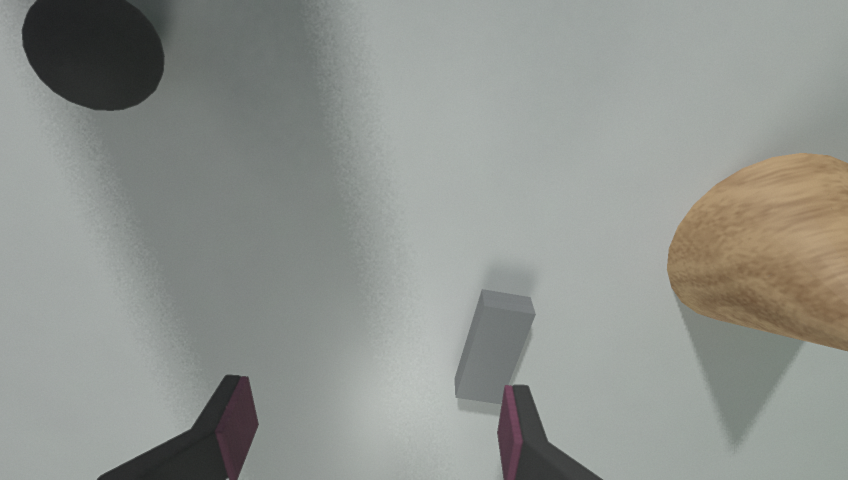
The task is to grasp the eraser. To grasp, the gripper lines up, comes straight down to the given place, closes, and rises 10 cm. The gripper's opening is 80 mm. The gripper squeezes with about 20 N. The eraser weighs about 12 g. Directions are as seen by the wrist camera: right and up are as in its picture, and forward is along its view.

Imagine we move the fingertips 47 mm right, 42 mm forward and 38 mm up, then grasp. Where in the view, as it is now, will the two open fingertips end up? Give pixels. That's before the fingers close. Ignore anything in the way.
[405, 274] and [598, 281]

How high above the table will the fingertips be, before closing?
6 mm

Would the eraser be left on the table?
Yes.

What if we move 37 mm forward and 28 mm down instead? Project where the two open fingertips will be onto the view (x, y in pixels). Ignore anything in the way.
[288, 437] and [485, 443]

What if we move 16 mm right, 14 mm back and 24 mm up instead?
[290, 335] and [561, 344]
